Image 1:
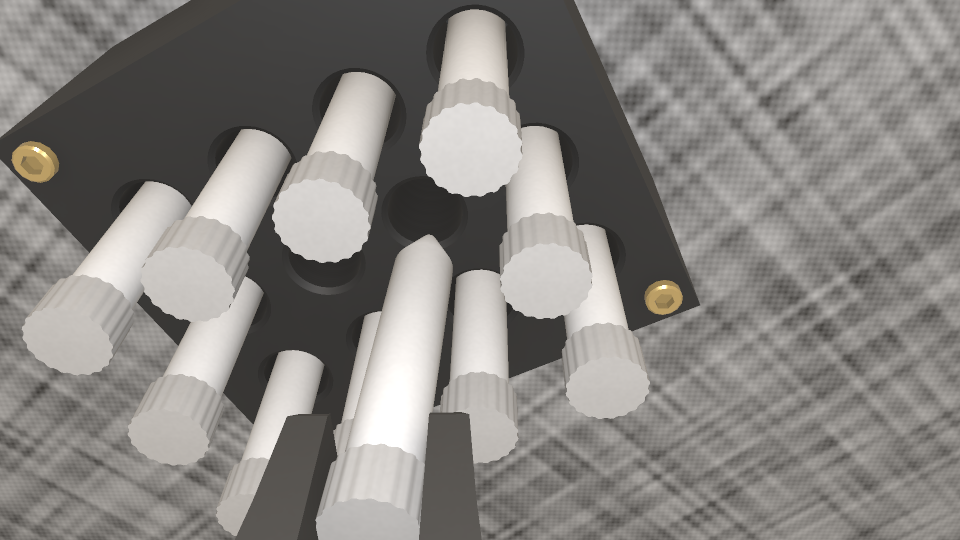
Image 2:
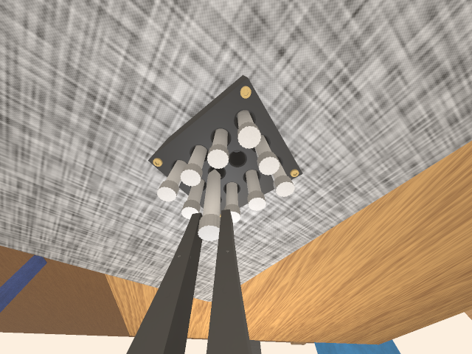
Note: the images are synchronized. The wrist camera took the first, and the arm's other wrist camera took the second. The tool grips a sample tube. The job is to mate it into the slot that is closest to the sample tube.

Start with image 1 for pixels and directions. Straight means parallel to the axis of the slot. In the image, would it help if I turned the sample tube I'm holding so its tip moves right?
No

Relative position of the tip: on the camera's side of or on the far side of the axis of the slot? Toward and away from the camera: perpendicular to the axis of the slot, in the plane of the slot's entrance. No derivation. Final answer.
Far side

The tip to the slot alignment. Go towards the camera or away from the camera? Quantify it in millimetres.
Towards, 3.4 mm

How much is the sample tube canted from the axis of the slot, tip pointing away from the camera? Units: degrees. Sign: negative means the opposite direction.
0

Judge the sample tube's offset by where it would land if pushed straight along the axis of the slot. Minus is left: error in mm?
1.3 mm

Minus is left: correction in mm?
-1.3 mm
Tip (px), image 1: (429, 240)
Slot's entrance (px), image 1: (424, 214)
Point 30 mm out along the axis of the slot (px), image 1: (410, 320)
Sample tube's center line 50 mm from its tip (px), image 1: (385, 457)
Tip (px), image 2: (214, 170)
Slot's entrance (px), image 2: (216, 172)
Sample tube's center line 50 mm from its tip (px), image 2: (211, 216)
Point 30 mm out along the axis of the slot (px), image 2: (213, 195)
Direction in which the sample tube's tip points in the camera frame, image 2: [-0.06, -0.57, 0.82]
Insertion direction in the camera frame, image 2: [-0.02, -0.57, 0.82]
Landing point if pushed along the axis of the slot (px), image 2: (215, 169)
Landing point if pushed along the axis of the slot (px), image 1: (430, 232)
